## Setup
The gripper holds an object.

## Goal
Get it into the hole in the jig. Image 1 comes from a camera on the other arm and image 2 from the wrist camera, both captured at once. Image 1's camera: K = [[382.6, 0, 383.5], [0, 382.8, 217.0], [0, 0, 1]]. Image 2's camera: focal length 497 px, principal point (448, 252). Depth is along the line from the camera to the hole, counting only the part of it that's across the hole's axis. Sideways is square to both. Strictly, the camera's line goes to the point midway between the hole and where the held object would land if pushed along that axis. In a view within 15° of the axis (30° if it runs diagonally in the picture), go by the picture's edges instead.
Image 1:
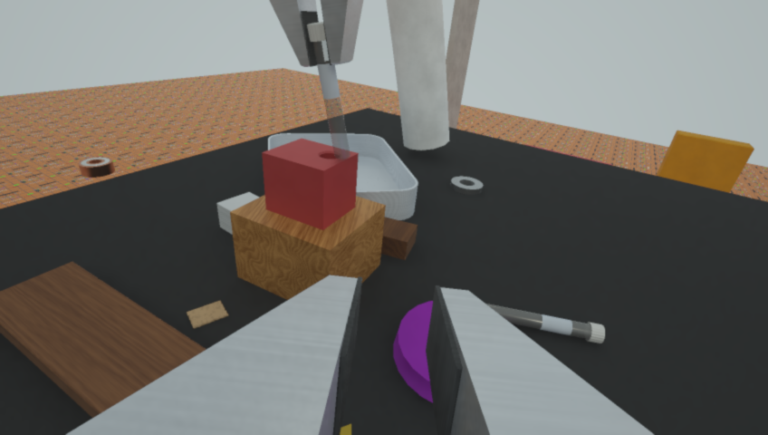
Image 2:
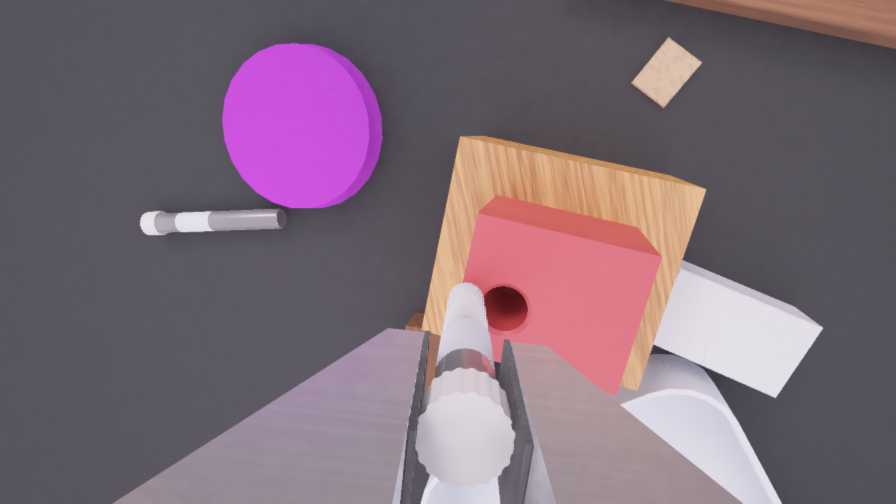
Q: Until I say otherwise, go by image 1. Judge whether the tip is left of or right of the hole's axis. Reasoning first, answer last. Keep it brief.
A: Tip at (342, 156), hole at (329, 154)
Gap along the axis ≈ 1.8 mm
Pushed straight in, it lands at (342, 158)
Its miss has a component of 13.0 px right
Scale that way ≈ 1.39 px/mm
Offset = 13.0 / 1.39 = 9.4 mm
Final answer: Right
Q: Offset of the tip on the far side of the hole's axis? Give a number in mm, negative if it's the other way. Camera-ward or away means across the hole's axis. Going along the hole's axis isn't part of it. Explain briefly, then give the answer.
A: Image 1: tip at (342, 156), hole at (329, 154)
Image 2: tip at (466, 299), hole at (503, 310)
Let g be the gap along the axis, d the offset away from image 1's camera, and s the offset to the right in image 1
s ≈ 9.3 mm
In image 1 it looks -0.8 mm out along the axis: 0.94 g + 0.34 d - 0.01 s = -0.8
In image 2 it looks 0.5 mm out along the axis: 0.35 g + 0.75 d + 0.56 s = 0.5
Solving: g = 1.8 mm, d = -7.1 mm
Final answer: -7.1
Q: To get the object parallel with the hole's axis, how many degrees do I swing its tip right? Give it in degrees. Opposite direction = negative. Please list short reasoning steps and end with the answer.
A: Tip at (342, 156)
50 mm back along its center line: (329, 85)
If it were straight, that would be at (345, 83)
The difference has a component of 15.7 px left
At about 1.55 px/mm, that's 15.7 / 1.55 = 10.1 mm
Its back end leans asin(10.1 / 50) = 12° that way, so its tip points right
Final answer: -12
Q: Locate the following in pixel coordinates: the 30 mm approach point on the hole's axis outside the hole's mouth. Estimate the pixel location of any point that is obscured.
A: (330, 113)
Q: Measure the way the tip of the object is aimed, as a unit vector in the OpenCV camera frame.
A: [0.11, 0.84, 0.53]
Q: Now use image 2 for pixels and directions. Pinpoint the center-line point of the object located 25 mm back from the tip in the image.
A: (465, 321)
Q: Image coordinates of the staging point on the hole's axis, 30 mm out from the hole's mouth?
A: (490, 351)
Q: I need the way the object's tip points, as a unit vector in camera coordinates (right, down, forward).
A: [0.04, -0.12, 0.99]
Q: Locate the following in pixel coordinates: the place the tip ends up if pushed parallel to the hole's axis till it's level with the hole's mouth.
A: (467, 297)
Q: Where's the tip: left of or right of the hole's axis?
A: Left
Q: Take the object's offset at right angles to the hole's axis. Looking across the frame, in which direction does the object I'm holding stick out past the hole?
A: To the left.
